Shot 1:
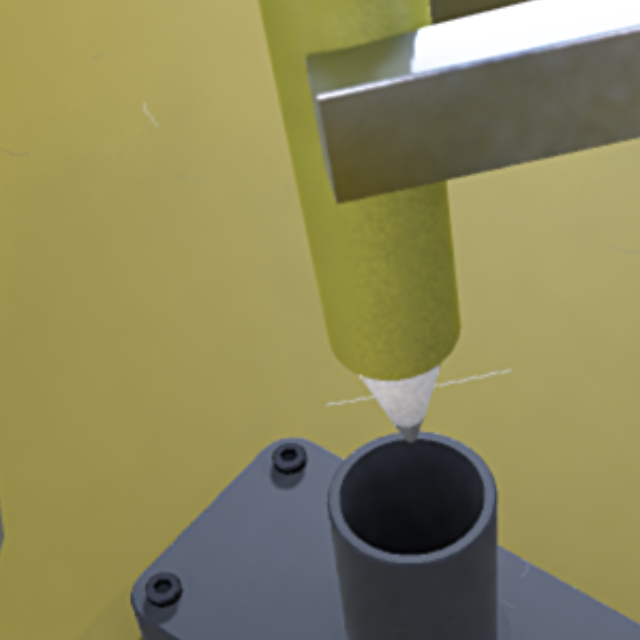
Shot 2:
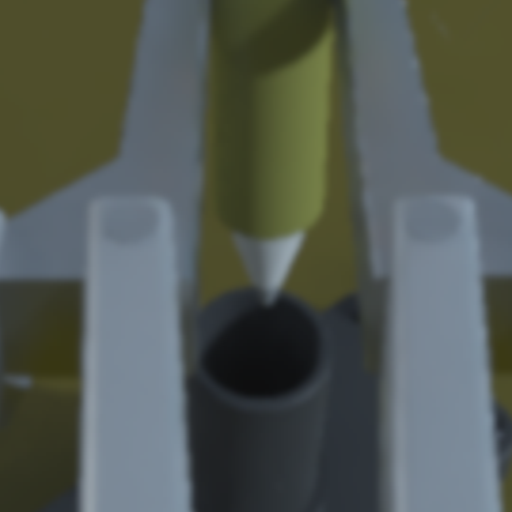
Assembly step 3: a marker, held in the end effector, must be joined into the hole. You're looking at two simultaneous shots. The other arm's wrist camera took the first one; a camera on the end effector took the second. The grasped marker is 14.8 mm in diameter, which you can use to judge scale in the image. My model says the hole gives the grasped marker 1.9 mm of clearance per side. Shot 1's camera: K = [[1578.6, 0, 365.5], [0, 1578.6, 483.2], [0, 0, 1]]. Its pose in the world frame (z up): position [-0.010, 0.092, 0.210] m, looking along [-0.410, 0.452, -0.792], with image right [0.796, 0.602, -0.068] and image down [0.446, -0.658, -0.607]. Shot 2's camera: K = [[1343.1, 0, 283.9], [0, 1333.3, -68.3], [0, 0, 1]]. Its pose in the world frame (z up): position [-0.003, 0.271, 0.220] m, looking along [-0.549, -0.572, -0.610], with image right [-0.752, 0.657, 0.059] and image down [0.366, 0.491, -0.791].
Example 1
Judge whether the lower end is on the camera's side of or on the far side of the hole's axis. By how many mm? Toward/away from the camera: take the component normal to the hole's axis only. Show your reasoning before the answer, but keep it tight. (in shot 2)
Shot 2: lower end at [266, 301], hole at [259, 344]
Shot 1: lower end at [411, 437], hole at [411, 495]
Let g be the gap along the axis, d the offset away from shot 2's camera, and s the offset to the right in shot 2
s ≈ 0.5 mm
In shot 2 it looks 6.0 mm out along the axis: 0.58 g + 0.82 d = 6.0
In shot 1 it looks 0.4 mm across the axis (right is positive): -0.99 d - 0.11 s = 0.4
Solving: g = 11.0 mm, d = -0.5 mm
Final answer: Camera's side, 0.5 mm
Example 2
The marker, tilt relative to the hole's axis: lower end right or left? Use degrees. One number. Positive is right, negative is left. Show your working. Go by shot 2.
Lower end at [266, 301]
50 mm back along its center line: [270, 27]
If it were straight, that would be at [287, 42]
The difference has a component of 18.5 px left
At about 8.32 px/mm, that's 18.5 / 8.32 = 2.2 mm
Its upper end leans asin(2.2 / 50) = 3° that way, so its lower end points right
Final answer: 3
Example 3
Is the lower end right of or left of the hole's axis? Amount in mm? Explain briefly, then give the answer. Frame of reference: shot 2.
Lower end at [266, 301], hole at [259, 344]
Gap along the axis ≈ 11.0 mm
Pushed straight in, it lands at [262, 347]
Its miss has a component of 3.3 px right
Scale that way ≈ 6.8 px/mm
Offset = 3.3 / 6.8 = 0.5 mm
Final answer: Right, 0.5 mm
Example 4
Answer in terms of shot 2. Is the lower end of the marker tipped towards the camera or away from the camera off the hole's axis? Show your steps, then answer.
Lower end at [266, 301]
50 mm back along its center line: [270, 27]
If it were straight, that would be at [287, 42]
The difference has a component of 14.7 px away from the camera
At about 5.54 px/mm, that's 14.7 / 5.54 = 2.7 mm
Its upper end leans asin(2.7 / 50) = 3° that way, so its lower end points towards the camera
Final answer: Towards
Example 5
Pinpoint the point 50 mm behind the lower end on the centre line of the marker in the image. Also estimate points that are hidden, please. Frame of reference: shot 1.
[363, 130]
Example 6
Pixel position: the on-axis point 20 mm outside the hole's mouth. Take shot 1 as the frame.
[404, 392]
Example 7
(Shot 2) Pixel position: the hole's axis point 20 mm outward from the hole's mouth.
[266, 257]
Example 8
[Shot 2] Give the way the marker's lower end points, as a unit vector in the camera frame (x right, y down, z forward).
[-0.02, 0.82, 0.57]
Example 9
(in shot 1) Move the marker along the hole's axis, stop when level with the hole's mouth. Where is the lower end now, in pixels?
[414, 491]
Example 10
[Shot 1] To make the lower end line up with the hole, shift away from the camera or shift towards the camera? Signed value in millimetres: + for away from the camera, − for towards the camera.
-0.5
